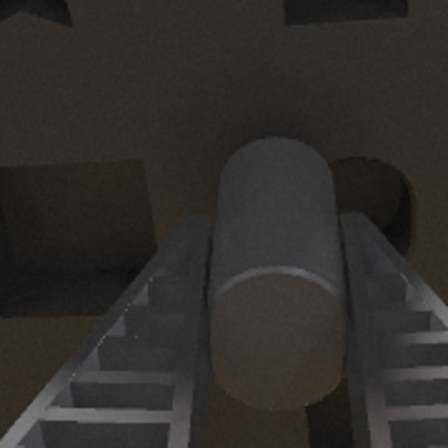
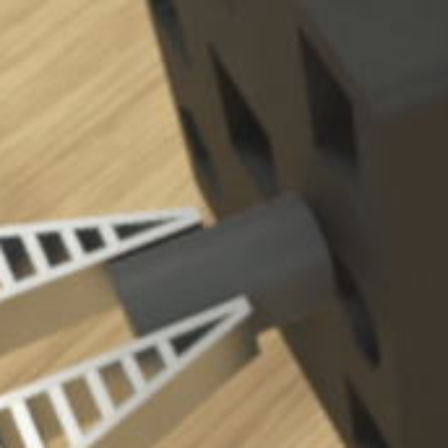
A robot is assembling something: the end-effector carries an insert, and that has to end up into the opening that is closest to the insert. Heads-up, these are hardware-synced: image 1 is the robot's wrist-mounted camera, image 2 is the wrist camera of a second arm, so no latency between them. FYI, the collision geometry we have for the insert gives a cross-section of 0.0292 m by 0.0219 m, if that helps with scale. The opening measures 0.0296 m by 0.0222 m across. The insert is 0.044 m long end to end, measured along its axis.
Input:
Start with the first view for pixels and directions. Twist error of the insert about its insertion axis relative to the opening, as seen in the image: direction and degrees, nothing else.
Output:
clockwise 4°

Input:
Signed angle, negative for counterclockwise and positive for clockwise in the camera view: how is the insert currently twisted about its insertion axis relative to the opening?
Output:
4°

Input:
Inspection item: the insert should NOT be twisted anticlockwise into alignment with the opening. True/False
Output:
False

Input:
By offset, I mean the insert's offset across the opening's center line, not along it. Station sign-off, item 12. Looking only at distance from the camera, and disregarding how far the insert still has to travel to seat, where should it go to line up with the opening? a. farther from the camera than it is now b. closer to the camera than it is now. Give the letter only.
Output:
a

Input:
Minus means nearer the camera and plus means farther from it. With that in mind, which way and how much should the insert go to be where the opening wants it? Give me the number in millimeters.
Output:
+7.9 mm

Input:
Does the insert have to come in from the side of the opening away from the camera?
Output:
No

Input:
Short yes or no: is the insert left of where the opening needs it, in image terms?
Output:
Yes

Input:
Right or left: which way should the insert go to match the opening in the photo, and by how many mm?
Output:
Right, 15.2 mm

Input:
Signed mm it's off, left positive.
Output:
15.2 mm
